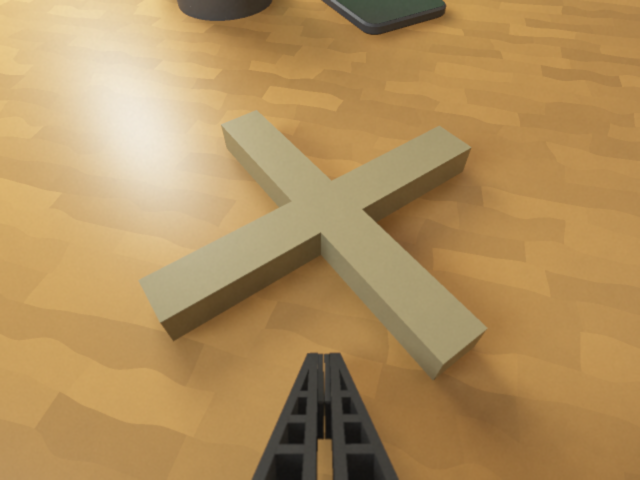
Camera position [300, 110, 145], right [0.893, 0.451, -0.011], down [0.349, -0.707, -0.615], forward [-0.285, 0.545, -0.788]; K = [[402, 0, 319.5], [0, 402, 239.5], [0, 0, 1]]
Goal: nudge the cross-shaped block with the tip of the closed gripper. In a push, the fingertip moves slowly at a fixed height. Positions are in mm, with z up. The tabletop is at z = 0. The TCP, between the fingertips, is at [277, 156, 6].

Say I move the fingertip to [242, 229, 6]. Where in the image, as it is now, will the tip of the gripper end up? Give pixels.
[326, 199]

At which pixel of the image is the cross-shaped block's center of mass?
[326, 217]

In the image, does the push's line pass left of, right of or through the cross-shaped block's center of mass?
Through it

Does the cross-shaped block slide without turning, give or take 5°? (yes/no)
yes
